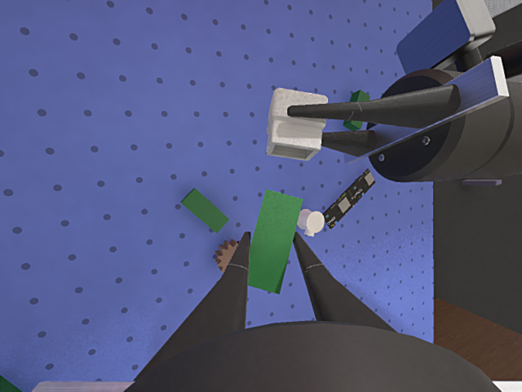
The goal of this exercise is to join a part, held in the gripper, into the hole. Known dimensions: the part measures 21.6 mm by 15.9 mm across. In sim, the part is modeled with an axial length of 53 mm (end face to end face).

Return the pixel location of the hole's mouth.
(291,152)
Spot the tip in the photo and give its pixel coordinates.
(282,195)
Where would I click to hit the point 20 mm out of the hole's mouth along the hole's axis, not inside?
(287,184)
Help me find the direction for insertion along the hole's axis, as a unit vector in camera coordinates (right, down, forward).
[0.13, -0.98, 0.13]
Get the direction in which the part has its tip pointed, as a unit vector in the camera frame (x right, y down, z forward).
[0.27, -0.95, 0.13]
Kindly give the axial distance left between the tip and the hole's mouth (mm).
26 mm
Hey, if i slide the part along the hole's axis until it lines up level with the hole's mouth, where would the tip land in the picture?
(287,153)
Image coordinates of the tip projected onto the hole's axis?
(286,195)
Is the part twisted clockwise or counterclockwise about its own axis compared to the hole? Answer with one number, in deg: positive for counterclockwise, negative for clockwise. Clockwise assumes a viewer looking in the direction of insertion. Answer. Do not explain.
4
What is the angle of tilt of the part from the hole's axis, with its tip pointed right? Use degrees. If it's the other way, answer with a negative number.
8
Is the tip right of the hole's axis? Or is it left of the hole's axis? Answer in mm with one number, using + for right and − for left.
-2
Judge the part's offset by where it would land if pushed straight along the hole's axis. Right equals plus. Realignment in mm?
2 mm
